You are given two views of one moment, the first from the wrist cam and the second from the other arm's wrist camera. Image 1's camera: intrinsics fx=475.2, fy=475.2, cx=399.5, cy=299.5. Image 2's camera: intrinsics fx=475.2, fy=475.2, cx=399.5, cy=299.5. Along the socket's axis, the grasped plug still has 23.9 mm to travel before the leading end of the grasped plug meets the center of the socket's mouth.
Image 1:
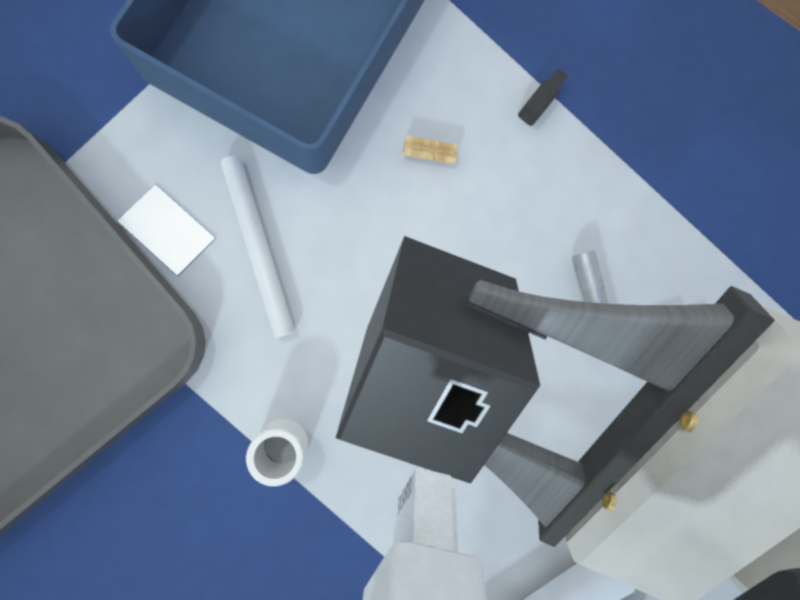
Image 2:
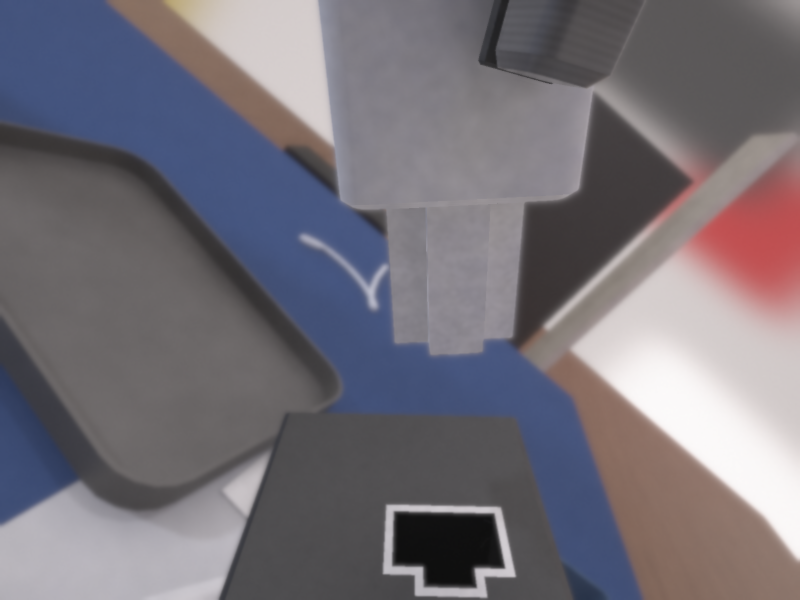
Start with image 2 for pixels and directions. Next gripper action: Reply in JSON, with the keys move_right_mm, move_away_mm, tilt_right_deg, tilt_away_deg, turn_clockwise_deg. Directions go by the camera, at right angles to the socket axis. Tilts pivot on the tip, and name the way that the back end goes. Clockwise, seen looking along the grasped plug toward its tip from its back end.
{"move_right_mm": 1.4, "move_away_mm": -6.5, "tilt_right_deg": 3, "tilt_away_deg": 5, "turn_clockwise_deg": 2}
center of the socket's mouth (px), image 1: (456, 407)
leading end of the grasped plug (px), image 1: (422, 488)
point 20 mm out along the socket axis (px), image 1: (456, 480)
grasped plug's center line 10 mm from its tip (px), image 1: (421, 542)
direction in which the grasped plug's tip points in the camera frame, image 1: [0.05, -0.58, 0.81]
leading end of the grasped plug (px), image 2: (449, 324)
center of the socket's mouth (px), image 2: (446, 538)
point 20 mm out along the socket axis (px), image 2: (458, 393)
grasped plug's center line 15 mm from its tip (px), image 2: (450, 181)
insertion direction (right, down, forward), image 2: [-0.02, 0.90, 0.43]
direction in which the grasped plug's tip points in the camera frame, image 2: [0.05, 0.87, 0.50]
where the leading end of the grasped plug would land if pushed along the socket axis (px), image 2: (438, 491)
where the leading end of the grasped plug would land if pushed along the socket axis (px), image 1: (428, 399)
